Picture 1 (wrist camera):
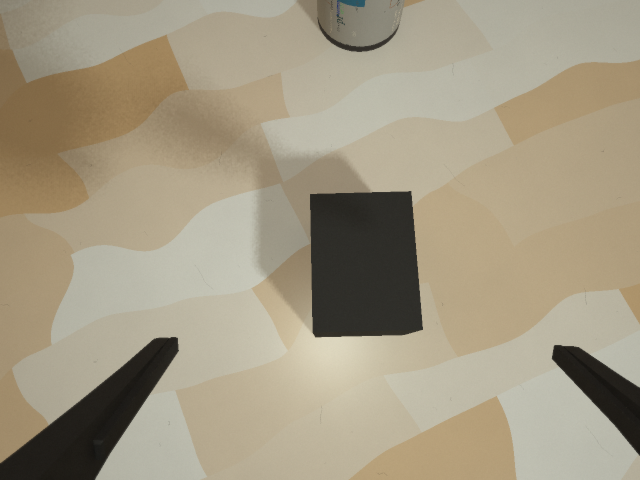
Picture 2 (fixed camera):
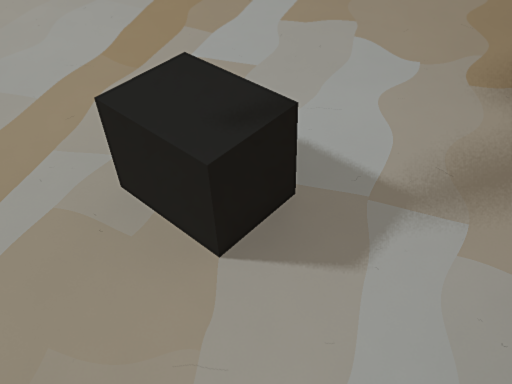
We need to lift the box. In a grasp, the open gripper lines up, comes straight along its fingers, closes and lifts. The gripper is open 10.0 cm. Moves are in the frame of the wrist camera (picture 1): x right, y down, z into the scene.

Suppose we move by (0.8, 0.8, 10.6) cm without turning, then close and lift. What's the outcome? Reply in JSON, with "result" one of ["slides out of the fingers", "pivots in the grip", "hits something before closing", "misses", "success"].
{"result": "success"}

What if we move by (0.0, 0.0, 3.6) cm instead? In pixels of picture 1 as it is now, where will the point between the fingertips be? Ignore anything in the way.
(353, 322)

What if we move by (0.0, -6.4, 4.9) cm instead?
(350, 147)

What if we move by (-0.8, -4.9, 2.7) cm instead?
(331, 178)

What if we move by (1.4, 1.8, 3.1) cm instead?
(397, 378)

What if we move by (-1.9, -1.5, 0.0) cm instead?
(291, 289)

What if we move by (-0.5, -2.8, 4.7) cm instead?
(338, 242)

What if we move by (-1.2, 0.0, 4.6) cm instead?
(318, 317)

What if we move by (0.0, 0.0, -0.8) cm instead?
(367, 355)
